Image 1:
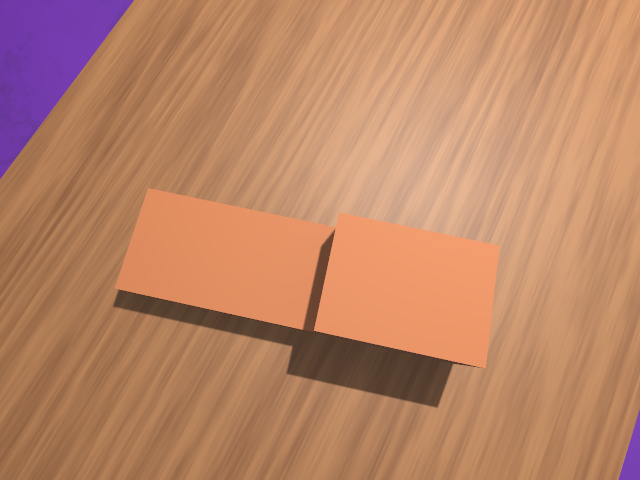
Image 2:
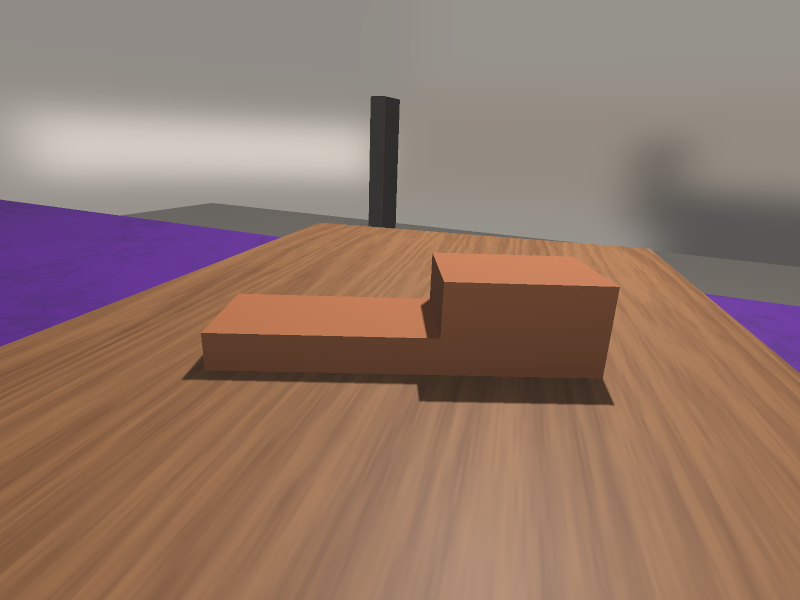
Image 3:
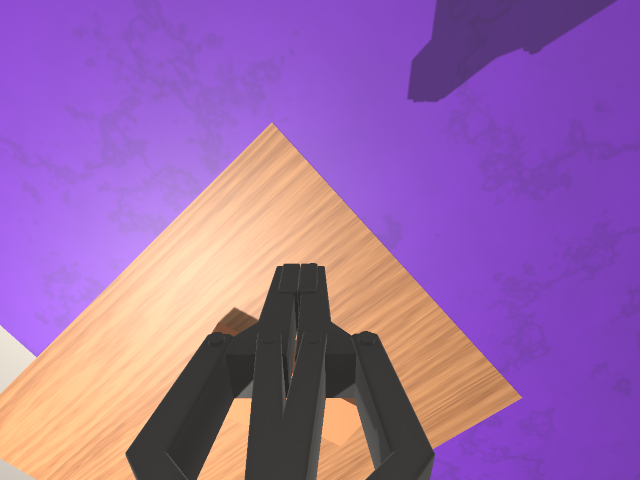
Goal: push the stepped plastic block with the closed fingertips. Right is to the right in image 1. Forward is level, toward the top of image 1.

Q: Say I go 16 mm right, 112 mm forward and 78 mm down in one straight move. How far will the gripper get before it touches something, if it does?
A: All the way
